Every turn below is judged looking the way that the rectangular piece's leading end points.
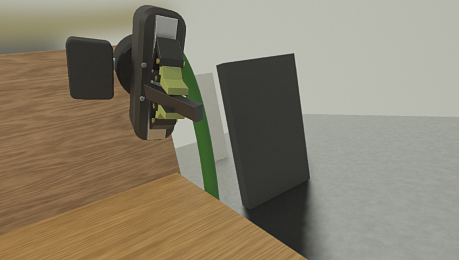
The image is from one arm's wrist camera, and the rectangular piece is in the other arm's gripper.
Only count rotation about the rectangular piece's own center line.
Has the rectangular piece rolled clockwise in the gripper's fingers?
Yes
